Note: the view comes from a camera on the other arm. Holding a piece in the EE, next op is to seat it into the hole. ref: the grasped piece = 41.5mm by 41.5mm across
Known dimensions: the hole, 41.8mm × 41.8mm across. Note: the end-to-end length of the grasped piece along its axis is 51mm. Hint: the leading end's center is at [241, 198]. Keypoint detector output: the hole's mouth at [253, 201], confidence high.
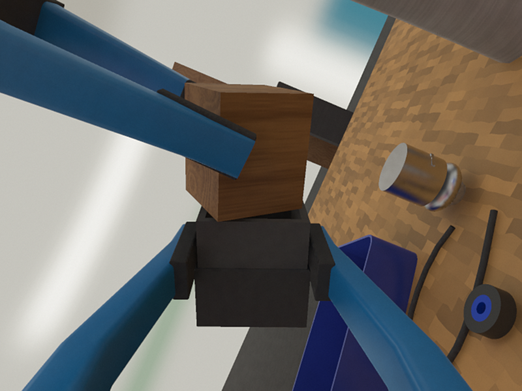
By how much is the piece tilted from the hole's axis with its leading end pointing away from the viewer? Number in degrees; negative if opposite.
0

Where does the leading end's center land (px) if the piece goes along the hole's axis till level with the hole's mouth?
[241, 202]

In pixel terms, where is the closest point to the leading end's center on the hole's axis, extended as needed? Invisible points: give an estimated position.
[253, 197]

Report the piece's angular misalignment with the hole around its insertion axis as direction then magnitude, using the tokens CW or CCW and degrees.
CCW 28

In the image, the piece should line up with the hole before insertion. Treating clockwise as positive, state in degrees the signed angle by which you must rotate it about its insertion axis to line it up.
+28°

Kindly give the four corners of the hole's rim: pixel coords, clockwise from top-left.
[214, 186], [292, 187], [301, 219], [204, 217]

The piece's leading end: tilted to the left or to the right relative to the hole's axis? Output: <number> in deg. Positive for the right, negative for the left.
-2

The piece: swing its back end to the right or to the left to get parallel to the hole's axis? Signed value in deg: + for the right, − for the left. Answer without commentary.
-2

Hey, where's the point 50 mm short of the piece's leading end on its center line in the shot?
[246, 90]

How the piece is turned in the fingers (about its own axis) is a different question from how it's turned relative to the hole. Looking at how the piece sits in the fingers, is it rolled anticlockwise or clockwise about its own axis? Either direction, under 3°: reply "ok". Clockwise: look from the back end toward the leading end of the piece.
anticlockwise

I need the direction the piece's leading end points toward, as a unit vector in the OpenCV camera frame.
[-0.06, 0.94, 0.34]

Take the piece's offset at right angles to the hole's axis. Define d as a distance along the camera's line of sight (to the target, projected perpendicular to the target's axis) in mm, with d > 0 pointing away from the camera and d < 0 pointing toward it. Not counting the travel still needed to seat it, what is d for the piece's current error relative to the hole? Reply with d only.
-2.2

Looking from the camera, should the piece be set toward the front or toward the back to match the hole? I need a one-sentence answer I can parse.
It should be set toward the back.
